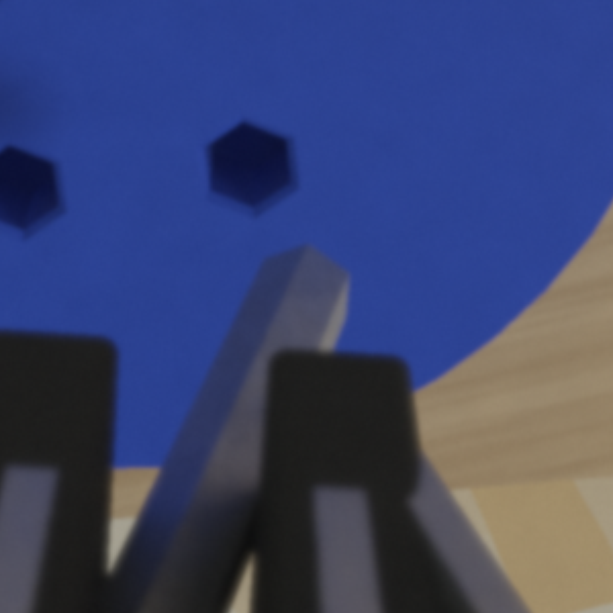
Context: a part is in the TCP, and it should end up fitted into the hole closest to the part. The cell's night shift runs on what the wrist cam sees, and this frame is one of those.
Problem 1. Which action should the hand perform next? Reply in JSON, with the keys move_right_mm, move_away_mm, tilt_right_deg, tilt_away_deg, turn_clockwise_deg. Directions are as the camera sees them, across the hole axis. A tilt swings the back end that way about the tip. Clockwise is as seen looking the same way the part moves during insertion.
{"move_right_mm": -3.7, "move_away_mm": 0.0, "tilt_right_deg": 13, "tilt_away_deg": -2, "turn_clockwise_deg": -10}
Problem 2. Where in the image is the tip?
(305, 285)
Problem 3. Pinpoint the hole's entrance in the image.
(247, 167)
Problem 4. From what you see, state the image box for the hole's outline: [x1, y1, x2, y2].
[204, 126, 290, 209]
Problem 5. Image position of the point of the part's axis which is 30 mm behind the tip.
(180, 569)
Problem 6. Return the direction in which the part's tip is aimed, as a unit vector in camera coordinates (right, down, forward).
[0.26, -0.35, 0.90]
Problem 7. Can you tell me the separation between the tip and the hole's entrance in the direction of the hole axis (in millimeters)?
18.6 mm
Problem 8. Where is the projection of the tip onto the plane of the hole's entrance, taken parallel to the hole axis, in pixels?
(300, 166)
